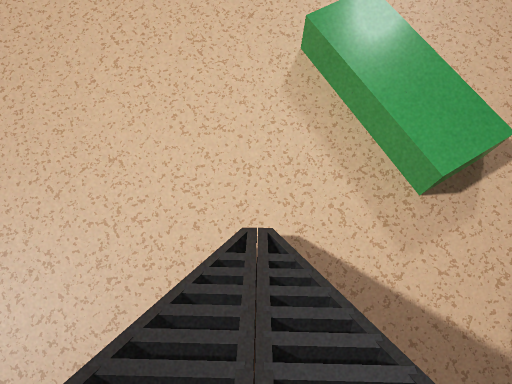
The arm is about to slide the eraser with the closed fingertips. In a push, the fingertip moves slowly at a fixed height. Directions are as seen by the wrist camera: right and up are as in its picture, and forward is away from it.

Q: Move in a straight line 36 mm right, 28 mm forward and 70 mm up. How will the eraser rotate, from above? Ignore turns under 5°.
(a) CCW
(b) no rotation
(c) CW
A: c

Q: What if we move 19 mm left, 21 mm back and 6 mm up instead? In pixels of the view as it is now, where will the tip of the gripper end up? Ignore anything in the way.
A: (152, 231)
